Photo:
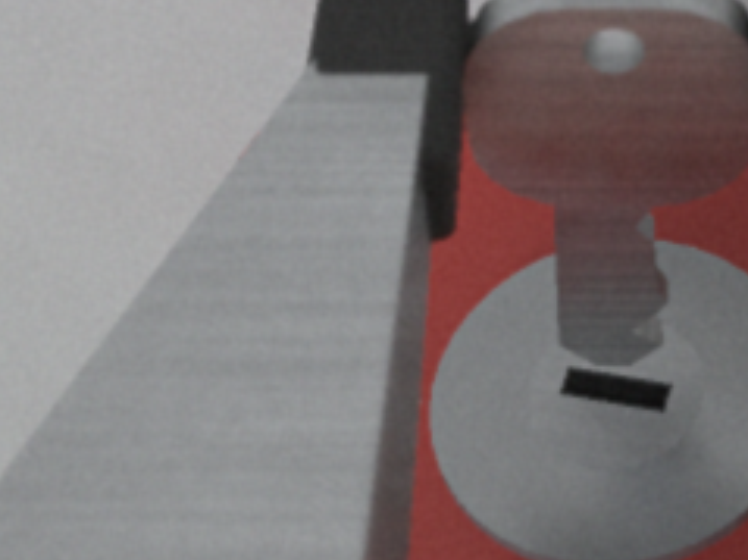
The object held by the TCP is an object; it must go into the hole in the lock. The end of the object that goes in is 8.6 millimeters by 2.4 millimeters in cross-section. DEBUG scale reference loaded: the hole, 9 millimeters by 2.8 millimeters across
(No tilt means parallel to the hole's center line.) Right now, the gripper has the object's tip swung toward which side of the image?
Left
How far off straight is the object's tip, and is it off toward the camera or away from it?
1.9°, away from the camera
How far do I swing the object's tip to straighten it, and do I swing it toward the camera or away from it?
1.9°, toward the camera
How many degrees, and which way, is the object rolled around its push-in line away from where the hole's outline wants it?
16.2° counterclockwise.
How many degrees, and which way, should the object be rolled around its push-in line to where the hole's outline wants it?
16.2° clockwise.
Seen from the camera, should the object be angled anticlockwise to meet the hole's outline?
No
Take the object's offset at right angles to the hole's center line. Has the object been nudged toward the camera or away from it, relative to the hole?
Away from it
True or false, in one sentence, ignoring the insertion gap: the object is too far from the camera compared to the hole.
True, it is too far from the camera.
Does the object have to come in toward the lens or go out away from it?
in
